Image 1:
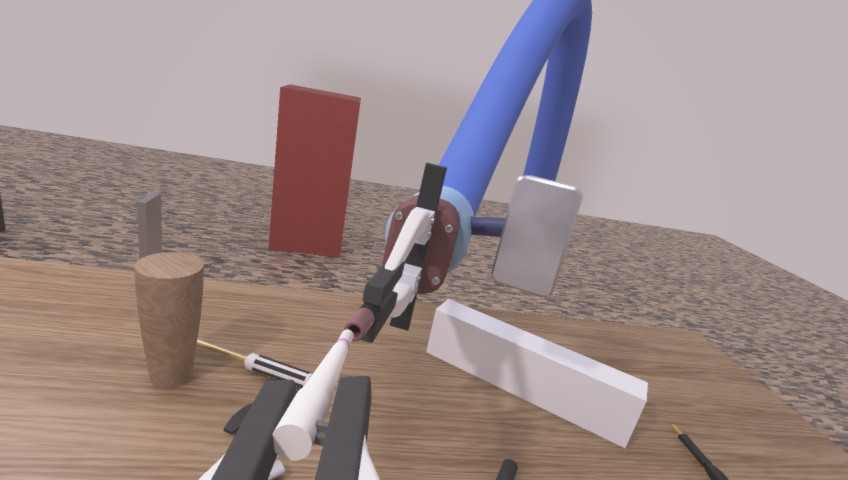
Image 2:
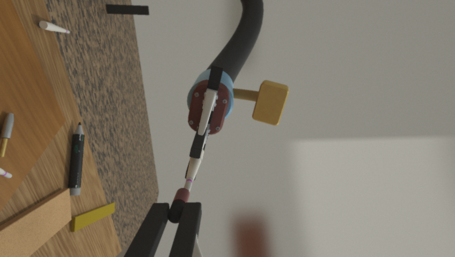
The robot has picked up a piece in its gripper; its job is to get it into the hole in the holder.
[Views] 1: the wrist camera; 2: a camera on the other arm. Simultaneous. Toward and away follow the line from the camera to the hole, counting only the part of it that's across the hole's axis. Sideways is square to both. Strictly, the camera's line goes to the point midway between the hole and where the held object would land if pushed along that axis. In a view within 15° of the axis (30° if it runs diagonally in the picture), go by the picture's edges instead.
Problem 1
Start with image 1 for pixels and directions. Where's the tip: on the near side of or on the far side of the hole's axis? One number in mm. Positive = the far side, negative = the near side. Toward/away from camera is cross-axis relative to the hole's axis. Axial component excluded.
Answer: -0.9
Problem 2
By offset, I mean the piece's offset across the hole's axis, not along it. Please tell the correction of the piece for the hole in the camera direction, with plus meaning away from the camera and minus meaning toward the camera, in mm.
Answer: +0.9 mm
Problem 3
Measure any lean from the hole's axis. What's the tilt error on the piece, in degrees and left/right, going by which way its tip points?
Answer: 5° left
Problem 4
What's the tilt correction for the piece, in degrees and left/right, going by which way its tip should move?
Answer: 5° right
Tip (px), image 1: (348, 333)
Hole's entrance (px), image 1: (354, 331)
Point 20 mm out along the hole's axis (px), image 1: (333, 358)
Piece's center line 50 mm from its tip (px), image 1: (299, 427)
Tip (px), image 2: (186, 190)
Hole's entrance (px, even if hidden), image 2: (183, 193)
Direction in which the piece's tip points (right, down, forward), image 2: [-0.01, 0.32, -0.95]
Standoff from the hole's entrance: 4.8 mm
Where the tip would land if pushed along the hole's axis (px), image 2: (185, 194)
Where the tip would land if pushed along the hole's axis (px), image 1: (353, 328)
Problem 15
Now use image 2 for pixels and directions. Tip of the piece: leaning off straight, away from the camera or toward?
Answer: Away
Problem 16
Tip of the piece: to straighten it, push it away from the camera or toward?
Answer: Toward
